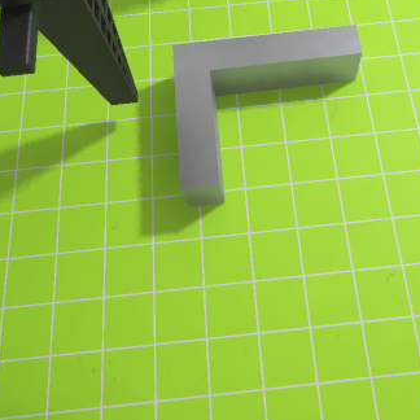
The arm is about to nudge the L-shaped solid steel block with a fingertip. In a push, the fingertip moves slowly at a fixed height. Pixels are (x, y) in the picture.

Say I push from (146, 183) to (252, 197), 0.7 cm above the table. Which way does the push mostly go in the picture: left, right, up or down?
right

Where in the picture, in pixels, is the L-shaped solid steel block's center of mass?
(241, 91)

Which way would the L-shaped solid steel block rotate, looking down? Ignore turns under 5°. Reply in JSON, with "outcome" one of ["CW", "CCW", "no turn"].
{"outcome": "CCW"}
